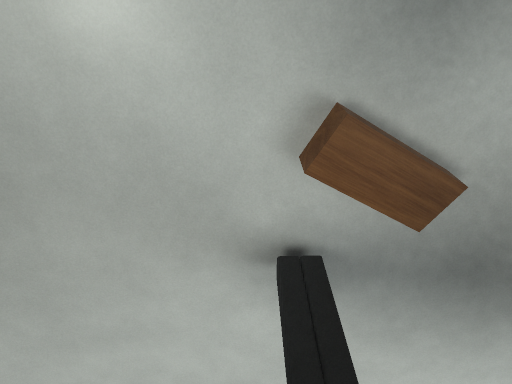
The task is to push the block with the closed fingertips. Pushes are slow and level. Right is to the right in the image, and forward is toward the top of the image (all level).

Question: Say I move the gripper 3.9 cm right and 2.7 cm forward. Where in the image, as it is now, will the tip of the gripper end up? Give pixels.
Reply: (415, 208)

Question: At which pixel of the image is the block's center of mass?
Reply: (380, 171)

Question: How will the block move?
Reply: It slides, and turns counterclockwise by about 25° (seen from above).
